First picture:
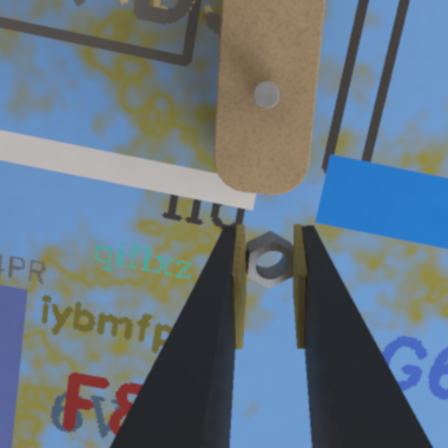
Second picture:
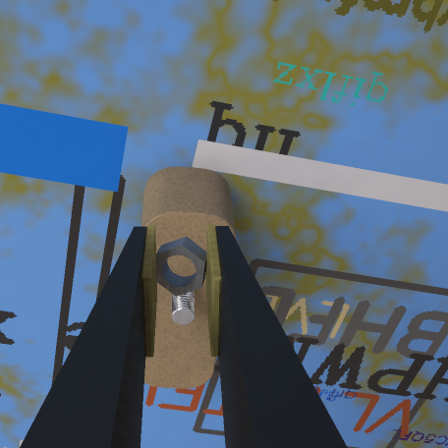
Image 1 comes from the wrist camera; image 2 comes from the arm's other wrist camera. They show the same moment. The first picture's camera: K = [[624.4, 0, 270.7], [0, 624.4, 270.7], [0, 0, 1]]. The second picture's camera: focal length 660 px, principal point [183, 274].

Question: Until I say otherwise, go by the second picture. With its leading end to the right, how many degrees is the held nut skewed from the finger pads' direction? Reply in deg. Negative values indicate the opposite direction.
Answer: 11

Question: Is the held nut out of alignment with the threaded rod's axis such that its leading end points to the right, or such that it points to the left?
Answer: Right

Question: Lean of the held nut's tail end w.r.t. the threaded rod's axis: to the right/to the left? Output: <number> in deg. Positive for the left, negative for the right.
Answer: 11

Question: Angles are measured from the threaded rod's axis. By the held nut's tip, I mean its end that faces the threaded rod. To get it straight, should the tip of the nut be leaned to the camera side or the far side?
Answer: Lean it 16° to the camera side.

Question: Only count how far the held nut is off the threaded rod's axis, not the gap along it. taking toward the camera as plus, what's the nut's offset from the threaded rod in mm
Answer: +32.4 mm

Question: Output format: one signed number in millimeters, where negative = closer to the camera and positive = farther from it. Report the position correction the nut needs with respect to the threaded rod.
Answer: 32.4

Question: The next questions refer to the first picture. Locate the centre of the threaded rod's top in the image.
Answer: [266, 94]

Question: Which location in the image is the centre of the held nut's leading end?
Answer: [267, 253]

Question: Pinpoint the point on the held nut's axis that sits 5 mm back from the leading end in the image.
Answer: [271, 265]

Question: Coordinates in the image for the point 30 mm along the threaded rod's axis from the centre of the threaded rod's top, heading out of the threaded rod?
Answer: [266, 94]

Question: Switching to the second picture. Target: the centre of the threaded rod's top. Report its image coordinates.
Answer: [183, 317]

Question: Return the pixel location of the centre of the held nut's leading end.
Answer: [183, 261]

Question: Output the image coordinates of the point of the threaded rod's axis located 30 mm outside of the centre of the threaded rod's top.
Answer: [184, 411]

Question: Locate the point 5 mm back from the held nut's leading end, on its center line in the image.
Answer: [179, 271]

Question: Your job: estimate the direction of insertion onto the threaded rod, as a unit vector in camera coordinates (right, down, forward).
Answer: [-0.01, -0.64, 0.77]

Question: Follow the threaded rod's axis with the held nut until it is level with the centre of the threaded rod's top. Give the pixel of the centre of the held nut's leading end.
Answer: [183, 210]

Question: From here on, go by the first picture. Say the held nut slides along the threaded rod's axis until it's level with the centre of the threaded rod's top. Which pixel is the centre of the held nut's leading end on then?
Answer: [267, 235]
